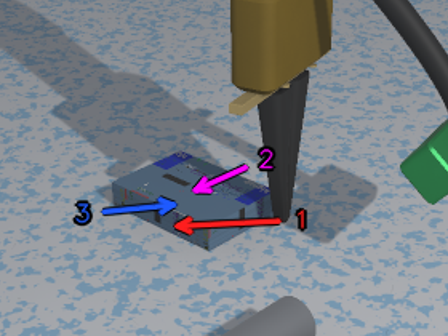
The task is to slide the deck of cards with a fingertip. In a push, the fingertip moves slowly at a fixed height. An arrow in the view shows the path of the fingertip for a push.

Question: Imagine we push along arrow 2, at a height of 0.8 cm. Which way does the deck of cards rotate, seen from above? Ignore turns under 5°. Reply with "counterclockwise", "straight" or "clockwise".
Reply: counterclockwise
